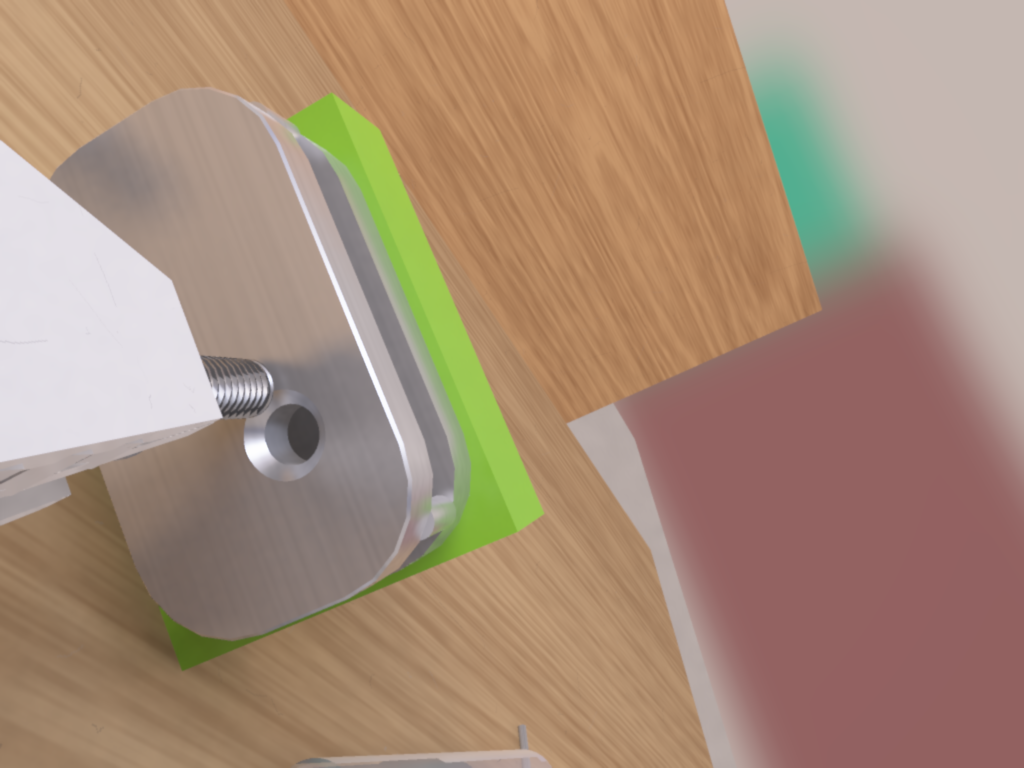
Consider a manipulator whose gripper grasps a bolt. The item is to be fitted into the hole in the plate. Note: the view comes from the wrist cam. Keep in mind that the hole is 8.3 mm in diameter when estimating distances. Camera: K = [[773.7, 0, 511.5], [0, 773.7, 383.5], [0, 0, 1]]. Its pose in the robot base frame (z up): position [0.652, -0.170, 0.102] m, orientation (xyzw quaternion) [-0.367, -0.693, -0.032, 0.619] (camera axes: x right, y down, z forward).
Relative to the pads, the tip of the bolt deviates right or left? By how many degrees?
0 degrees

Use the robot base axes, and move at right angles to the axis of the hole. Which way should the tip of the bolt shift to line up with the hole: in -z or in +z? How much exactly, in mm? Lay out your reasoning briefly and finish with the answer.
Move down in the image ≈ 6.3 mm, along [0.57, 0.73, -0.37]
Move away from the camera ≈ -4.3 mm, along [-0.23, -0.29, -0.93]
z: 6.3 × -0.37 + -4.3 × -0.93 = 1.7 mm
Answer: 1.7 mm +z

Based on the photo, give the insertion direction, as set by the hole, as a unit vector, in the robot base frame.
[-0.79, 0.61, 0.00]

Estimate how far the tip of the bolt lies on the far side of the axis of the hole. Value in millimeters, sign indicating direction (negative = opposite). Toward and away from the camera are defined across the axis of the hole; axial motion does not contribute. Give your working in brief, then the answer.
Tip at (248, 388), hole at (284, 435)
Gap along the axis ≈ 1.1 mm
Pushed straight in, it lands at (254, 388)
Its miss has a component of 28.5 px away from the camera
Scale that way ≈ 6.69 px/mm
Offset = 28.5 / 6.69 = 4.3 mm
Answer: 4.3

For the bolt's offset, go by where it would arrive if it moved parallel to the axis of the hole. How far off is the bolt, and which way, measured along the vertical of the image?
6.3 mm toward the top

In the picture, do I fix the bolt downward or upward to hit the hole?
Fix it downward in the picture.

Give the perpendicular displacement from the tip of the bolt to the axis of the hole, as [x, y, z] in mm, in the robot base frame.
[4.6, 5.9, 1.6]
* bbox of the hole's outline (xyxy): [256, 403, 312, 466]
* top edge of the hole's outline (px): (282, 403)
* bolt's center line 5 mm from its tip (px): (225, 388)
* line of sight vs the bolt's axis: 34 degrees
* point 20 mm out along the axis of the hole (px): (181, 445)
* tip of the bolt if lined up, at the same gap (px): (279, 435)
